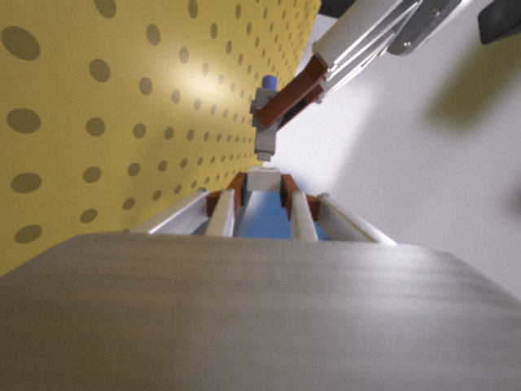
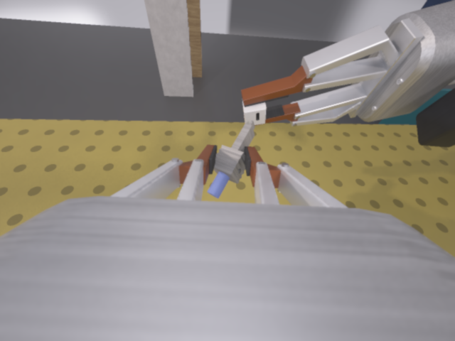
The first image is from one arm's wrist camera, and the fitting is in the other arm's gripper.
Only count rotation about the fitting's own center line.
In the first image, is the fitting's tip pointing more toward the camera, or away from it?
toward
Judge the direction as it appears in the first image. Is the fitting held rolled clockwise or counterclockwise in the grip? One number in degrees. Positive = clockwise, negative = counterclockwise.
+19
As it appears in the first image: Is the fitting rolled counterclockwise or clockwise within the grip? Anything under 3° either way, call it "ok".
clockwise
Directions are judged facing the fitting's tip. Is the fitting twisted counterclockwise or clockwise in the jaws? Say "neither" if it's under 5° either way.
clockwise
